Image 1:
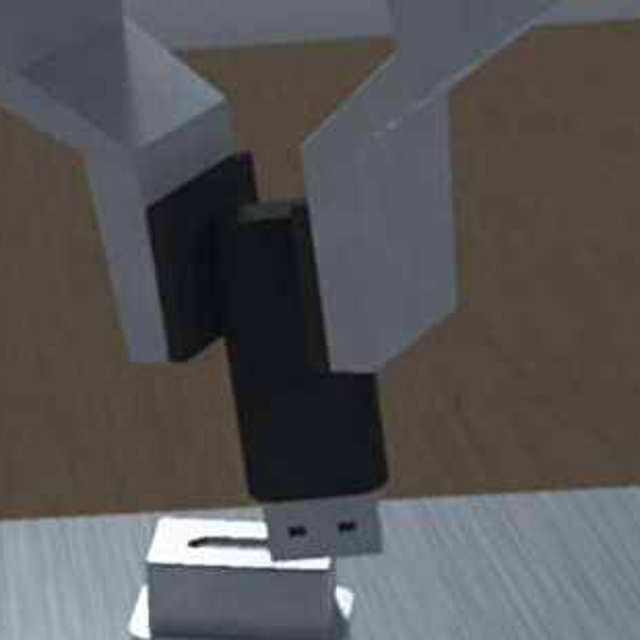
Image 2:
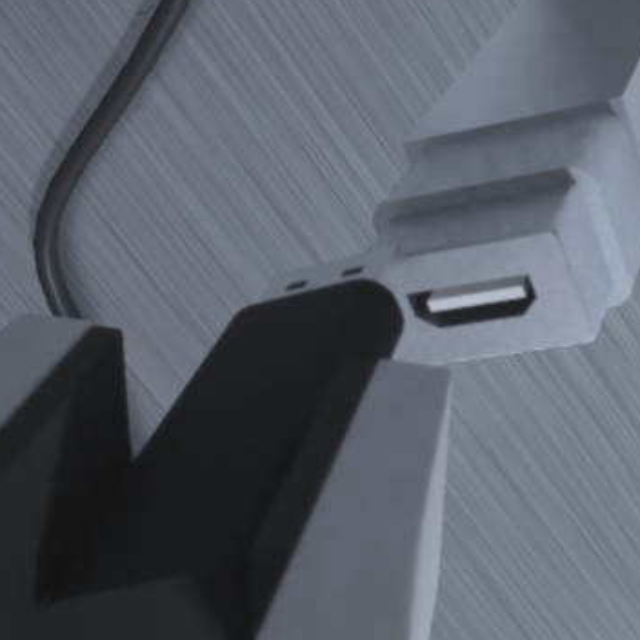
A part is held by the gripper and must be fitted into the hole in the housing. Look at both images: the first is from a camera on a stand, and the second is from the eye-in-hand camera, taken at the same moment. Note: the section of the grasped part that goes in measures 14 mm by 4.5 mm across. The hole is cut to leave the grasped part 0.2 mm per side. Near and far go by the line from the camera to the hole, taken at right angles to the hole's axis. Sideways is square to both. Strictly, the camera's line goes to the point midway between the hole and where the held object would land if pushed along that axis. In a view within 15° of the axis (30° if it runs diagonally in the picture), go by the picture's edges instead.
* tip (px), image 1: (327, 552)
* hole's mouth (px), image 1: (242, 543)
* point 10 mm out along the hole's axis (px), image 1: (242, 473)
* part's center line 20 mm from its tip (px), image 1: (307, 407)
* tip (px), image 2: (345, 276)
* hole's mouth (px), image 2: (473, 303)
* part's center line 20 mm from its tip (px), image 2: (280, 391)
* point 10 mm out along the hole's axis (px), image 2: (442, 360)
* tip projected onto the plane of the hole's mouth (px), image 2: (354, 263)
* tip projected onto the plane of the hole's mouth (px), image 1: (327, 570)

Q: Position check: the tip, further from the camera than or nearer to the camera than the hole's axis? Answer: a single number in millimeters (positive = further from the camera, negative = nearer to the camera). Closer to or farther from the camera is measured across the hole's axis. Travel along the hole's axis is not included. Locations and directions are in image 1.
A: -8.0

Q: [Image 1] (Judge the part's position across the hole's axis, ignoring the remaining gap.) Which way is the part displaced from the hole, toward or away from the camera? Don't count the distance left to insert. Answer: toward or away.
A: toward

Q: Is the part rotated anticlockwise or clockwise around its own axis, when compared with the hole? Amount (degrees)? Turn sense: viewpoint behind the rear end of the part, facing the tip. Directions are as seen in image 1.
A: anticlockwise, 0.3°

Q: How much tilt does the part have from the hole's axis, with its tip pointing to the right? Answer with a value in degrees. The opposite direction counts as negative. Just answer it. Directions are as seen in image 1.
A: 8.1

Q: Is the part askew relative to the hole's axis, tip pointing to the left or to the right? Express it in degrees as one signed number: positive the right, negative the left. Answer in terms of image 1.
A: 8.1

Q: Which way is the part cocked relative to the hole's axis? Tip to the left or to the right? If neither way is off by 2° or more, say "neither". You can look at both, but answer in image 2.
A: left

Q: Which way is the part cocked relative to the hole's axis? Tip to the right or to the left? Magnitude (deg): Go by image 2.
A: left, 5.2°
